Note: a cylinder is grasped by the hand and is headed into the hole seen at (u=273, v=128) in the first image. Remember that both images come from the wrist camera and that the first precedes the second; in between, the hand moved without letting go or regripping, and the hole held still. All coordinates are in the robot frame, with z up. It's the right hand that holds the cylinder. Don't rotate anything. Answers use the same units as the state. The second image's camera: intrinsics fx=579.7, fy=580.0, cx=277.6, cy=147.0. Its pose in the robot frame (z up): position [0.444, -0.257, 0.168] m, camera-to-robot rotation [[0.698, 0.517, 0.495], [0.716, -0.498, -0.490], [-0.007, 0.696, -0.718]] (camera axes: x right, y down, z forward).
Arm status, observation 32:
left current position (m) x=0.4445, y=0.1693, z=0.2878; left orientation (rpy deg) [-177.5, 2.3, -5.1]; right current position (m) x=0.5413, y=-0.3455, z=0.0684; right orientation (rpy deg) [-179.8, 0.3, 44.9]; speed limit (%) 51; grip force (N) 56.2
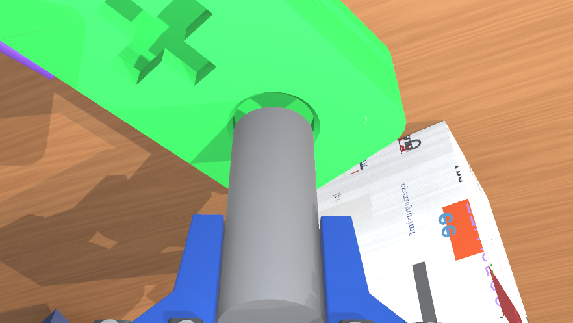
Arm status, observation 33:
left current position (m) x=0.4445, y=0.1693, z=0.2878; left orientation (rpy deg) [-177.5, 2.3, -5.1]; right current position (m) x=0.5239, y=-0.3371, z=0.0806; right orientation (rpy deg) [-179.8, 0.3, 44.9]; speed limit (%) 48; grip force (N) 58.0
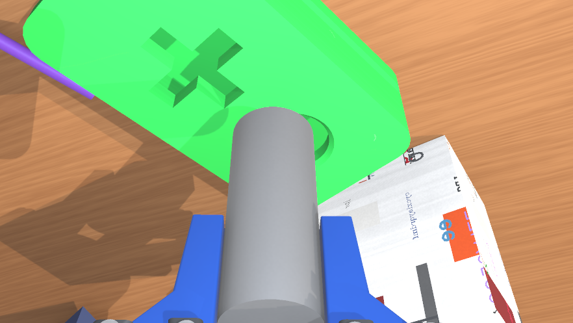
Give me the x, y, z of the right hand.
x=0.5239, y=-0.3371, z=0.0806
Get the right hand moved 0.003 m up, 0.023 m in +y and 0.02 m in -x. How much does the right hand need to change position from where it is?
x=-0.0200, y=0.0230, z=0.0030
